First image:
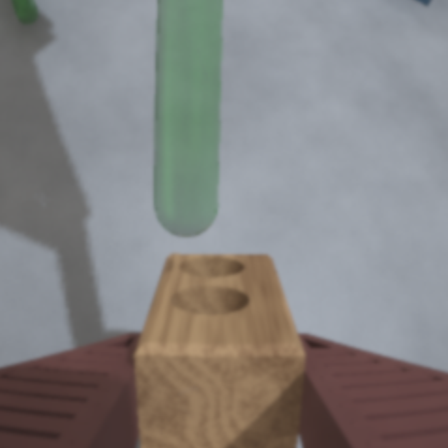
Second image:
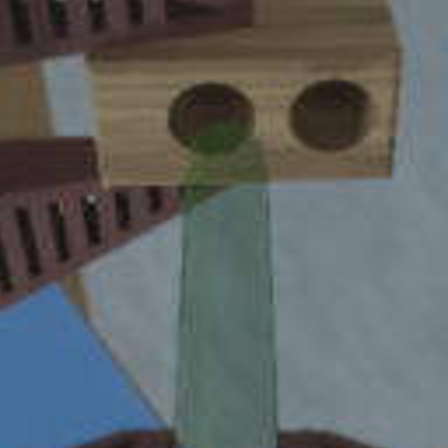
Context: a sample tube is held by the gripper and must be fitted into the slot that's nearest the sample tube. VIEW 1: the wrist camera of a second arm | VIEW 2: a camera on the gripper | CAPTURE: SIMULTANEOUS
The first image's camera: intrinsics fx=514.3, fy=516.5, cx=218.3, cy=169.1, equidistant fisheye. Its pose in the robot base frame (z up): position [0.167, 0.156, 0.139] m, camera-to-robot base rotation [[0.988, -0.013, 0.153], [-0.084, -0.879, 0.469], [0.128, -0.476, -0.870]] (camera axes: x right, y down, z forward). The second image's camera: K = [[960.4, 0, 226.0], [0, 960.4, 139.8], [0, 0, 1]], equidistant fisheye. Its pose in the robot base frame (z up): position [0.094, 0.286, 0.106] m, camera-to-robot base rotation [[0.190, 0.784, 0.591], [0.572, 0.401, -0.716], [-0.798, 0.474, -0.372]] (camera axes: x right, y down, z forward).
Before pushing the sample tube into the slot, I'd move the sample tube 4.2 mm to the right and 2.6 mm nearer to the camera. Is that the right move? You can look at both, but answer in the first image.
Yes. It's already straight, so go ahead.
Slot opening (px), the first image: [210, 299]
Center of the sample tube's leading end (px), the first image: [185, 235]
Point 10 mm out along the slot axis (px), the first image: [210, 244]
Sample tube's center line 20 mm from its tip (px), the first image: [187, 119]
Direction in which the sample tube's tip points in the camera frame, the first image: [-0.02, 0.99, 0.13]
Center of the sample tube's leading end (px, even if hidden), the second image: [226, 139]
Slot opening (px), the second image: [211, 120]
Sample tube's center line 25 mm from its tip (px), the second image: [226, 265]
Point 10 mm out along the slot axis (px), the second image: [210, 160]
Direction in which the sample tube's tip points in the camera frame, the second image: [0.00, -0.61, 0.79]
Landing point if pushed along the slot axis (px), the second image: [226, 96]
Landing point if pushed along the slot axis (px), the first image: [186, 293]

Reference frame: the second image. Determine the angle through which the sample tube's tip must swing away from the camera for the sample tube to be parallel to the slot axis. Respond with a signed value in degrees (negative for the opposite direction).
0.9

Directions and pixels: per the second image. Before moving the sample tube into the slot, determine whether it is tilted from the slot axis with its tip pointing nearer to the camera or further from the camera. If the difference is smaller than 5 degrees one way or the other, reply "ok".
ok

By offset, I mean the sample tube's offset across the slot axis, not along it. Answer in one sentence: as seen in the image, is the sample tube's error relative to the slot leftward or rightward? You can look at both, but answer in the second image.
Its error is rightward.

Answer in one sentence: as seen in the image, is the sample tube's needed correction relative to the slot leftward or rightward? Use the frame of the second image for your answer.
Its needed correction is leftward.

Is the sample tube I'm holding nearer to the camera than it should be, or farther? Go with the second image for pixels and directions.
It's nearer than it should be.

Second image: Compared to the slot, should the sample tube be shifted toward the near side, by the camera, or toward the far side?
Toward the far side, 4.4 mm.
